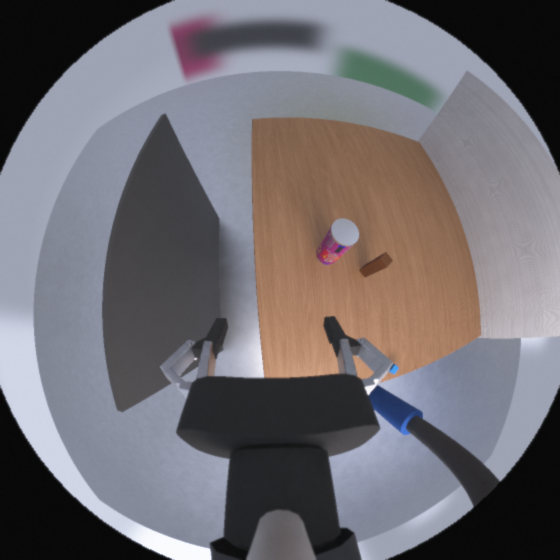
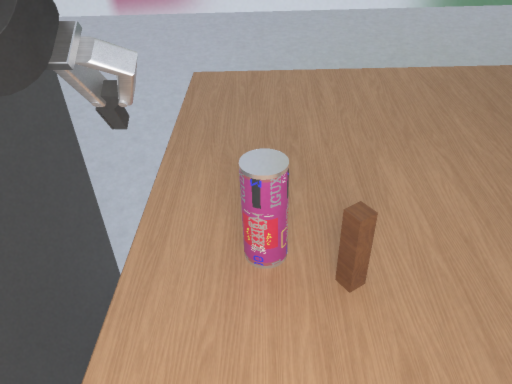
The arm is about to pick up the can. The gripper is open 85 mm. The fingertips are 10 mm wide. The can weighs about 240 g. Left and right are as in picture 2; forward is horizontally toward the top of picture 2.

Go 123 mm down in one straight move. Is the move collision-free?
Yes.
